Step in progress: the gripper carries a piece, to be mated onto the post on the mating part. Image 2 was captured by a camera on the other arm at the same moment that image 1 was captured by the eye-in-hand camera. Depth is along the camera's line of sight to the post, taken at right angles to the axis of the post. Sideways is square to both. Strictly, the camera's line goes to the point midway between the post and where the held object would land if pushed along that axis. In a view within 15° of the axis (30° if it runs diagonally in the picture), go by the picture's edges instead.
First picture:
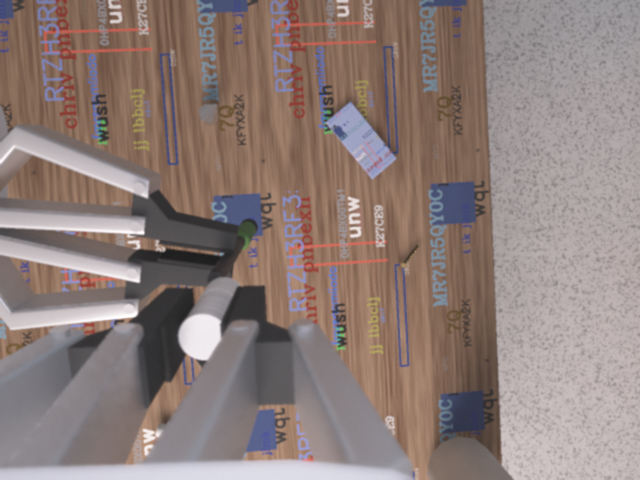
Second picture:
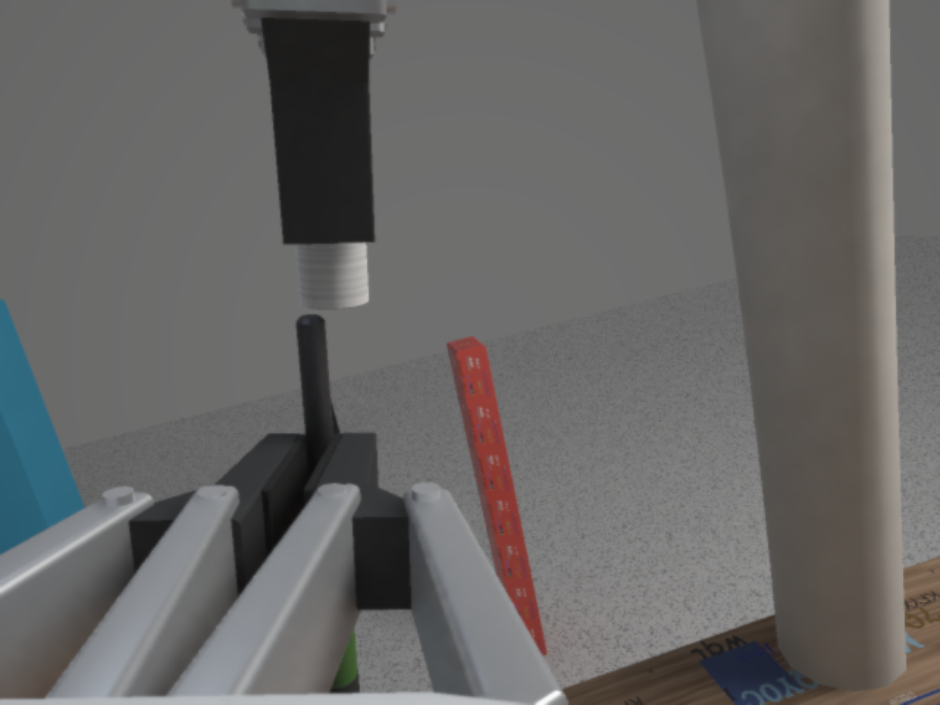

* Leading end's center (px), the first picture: (224, 296)
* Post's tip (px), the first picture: (214, 280)
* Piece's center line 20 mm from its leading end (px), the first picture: (213, 318)
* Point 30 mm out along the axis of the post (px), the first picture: (194, 313)
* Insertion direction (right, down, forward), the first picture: [-0.02, -0.23, 0.97]
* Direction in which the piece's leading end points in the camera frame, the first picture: [-0.02, -0.23, 0.97]
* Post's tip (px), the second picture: (310, 316)
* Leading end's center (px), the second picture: (335, 302)
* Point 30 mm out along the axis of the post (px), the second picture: (297, 161)
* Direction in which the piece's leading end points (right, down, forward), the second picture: [0.01, 0.96, 0.29]
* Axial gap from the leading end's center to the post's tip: 1.8 mm
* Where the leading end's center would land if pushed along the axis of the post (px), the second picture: (335, 311)
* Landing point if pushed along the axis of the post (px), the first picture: (225, 294)

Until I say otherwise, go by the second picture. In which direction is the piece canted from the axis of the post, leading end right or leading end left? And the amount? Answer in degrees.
0°

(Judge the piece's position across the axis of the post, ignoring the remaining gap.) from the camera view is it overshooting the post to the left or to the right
to the right

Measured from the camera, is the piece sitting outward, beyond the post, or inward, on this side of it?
Outward
